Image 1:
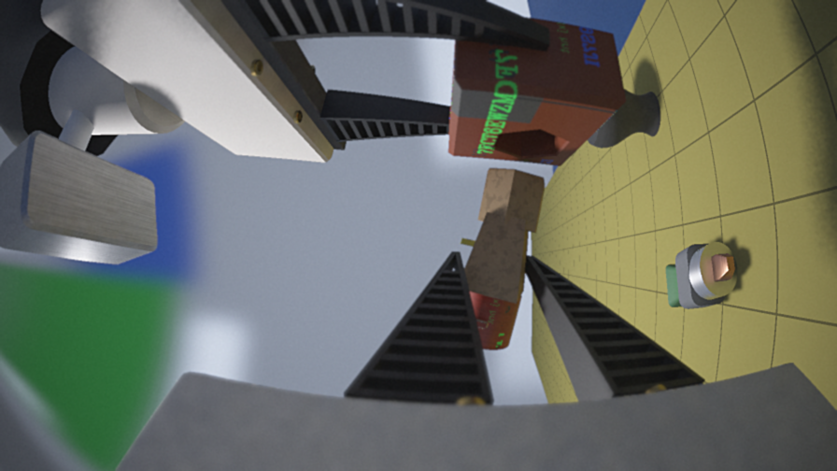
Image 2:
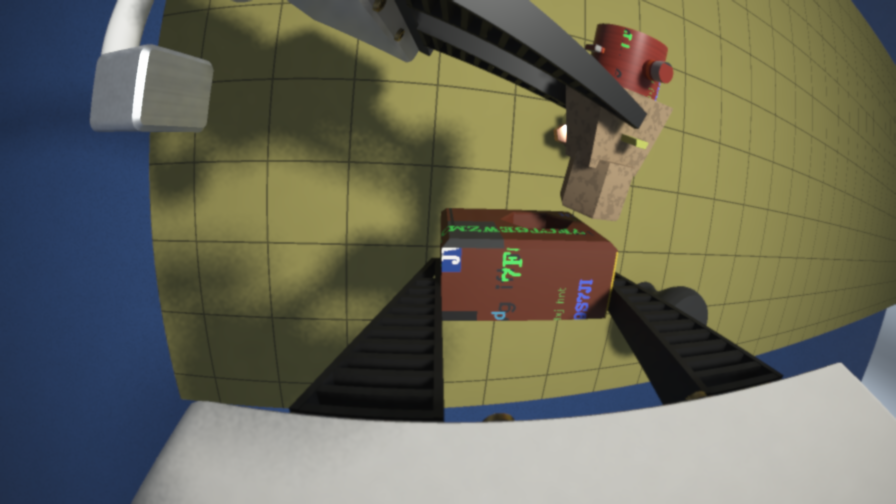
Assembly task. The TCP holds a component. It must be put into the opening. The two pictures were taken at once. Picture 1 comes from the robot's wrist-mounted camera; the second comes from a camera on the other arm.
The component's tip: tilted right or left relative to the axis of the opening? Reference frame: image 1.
right
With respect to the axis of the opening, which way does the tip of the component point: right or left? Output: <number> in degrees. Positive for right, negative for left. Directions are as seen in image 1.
10
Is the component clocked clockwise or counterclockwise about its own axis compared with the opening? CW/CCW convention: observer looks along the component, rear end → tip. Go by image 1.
counterclockwise
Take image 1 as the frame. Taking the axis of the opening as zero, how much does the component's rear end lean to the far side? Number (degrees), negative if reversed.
7
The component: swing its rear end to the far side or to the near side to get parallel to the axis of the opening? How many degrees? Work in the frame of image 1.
near side, 7 degrees
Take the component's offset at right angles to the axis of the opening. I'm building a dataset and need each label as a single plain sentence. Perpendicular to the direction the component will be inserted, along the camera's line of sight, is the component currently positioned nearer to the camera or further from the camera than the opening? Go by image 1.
It is positioned further from the camera.
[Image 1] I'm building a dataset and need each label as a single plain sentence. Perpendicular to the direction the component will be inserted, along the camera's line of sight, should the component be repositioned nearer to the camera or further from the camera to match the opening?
It should be repositioned nearer to the camera.
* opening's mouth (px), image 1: (529, 145)
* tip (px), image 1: (517, 175)
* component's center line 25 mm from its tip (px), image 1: (503, 246)
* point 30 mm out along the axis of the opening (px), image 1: (528, 243)
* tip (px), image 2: (587, 208)
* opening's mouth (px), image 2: (537, 220)
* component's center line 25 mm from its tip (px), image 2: (609, 136)
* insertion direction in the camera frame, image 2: [-0.02, 0.95, 0.32]
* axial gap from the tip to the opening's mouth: 4.5 mm
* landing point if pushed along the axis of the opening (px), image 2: (586, 221)
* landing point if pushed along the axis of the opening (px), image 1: (518, 163)
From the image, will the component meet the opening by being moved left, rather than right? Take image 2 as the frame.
Yes
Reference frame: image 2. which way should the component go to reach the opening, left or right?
left
